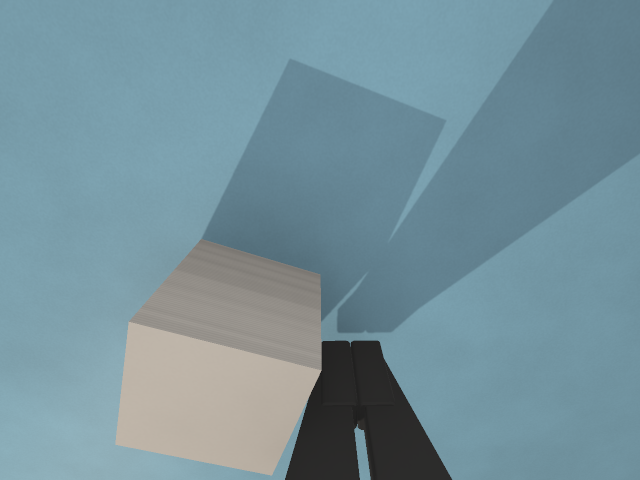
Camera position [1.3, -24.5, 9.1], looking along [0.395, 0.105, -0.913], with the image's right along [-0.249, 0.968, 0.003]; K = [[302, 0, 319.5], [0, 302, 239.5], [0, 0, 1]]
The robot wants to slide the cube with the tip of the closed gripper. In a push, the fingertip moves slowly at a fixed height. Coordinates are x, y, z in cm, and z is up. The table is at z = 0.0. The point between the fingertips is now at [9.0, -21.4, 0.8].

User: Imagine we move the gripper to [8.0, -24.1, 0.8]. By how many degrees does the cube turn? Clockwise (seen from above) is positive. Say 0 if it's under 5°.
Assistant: -10

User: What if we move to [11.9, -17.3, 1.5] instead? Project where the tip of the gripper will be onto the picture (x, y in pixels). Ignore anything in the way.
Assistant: [429, 440]
